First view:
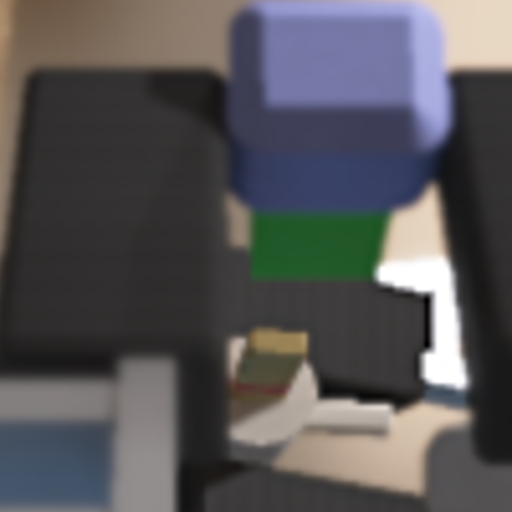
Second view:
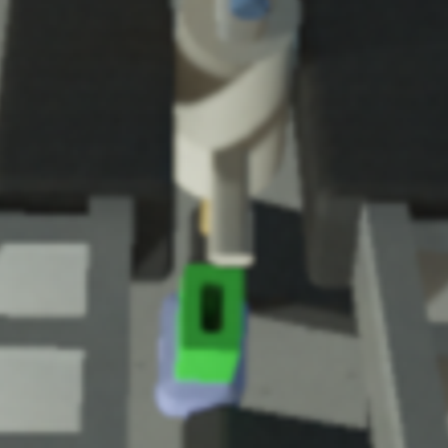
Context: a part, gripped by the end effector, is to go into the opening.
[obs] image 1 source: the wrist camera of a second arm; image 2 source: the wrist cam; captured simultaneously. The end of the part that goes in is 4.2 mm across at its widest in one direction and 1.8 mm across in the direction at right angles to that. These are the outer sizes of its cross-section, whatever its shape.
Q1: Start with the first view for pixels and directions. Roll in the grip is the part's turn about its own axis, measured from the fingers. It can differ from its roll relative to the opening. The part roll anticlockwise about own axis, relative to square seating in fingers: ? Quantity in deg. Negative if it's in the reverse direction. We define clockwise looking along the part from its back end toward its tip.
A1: 0

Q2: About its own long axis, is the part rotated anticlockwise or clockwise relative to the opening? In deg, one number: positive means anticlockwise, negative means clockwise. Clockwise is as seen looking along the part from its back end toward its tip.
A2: +2

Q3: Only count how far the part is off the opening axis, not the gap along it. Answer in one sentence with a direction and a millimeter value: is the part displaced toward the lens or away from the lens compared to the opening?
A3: It is displaced 1 mm away from the lens.

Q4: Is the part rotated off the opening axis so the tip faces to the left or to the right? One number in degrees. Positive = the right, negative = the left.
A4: +6

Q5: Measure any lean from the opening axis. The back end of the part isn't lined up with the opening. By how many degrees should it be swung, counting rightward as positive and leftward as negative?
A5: +6°

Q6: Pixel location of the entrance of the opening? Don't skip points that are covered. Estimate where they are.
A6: (314, 238)

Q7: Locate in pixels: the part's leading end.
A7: (279, 341)

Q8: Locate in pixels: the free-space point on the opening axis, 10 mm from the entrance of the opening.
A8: (306, 294)

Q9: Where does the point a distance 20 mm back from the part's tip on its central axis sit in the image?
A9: (245, 419)

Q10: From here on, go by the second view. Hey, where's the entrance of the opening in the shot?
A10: (211, 307)

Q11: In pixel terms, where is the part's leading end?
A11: (213, 211)

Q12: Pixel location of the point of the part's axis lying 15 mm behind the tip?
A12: (226, 119)

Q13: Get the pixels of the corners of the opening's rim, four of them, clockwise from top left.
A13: (200, 281), (225, 282), (223, 334), (198, 332)

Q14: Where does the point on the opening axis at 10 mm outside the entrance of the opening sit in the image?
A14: (218, 276)

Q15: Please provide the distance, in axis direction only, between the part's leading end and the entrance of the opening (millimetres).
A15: 23 mm

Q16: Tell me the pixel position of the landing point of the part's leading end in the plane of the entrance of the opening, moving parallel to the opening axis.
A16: (199, 292)

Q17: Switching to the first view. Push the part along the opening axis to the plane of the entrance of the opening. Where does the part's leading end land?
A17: (292, 220)
